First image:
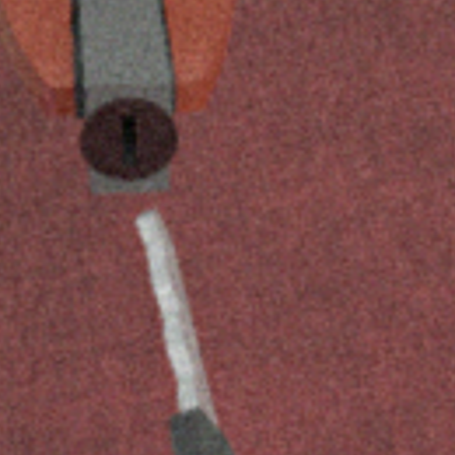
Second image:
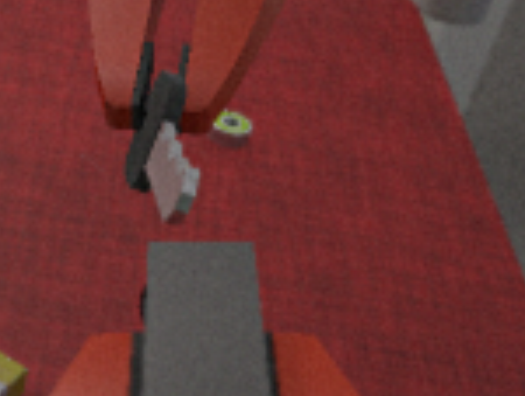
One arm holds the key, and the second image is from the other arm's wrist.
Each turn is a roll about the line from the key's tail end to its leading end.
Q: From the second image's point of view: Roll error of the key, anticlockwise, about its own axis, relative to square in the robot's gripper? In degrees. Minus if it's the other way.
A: -19
